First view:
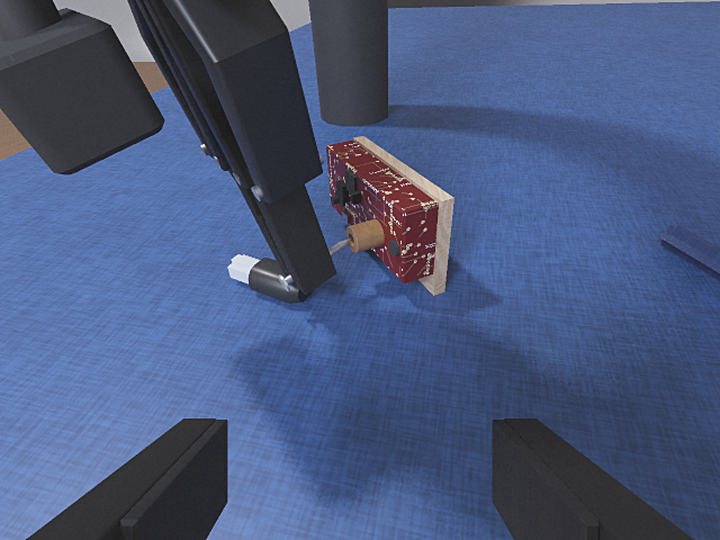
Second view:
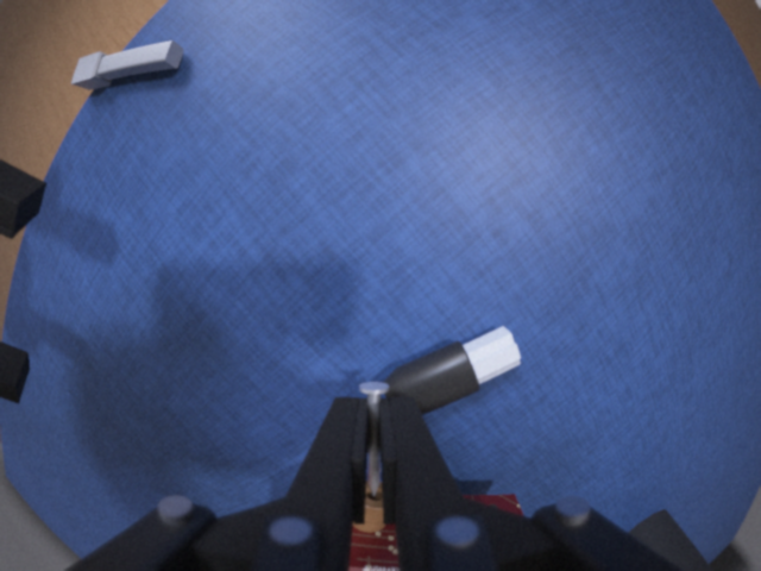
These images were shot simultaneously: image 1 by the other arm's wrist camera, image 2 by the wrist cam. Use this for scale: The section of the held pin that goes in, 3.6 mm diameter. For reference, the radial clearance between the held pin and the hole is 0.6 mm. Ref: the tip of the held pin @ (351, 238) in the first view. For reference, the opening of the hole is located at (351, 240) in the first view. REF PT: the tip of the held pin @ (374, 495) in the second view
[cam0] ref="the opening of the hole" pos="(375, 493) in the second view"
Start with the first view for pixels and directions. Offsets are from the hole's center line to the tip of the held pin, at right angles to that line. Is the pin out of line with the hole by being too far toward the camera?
Yes
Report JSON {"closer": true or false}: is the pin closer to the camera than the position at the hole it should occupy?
{"closer": true}
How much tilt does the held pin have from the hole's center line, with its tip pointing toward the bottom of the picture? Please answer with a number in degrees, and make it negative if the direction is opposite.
-16
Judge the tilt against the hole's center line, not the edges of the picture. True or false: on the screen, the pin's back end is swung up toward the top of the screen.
False
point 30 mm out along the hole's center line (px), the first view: (287, 258)
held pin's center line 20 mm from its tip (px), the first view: (314, 262)
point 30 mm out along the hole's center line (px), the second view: (395, 420)
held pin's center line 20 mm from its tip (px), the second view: (374, 440)
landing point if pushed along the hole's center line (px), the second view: (373, 495)
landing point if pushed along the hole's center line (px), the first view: (351, 238)
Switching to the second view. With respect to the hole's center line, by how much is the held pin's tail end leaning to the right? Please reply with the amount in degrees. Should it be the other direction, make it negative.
-12
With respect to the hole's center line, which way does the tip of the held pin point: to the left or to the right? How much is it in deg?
12° right
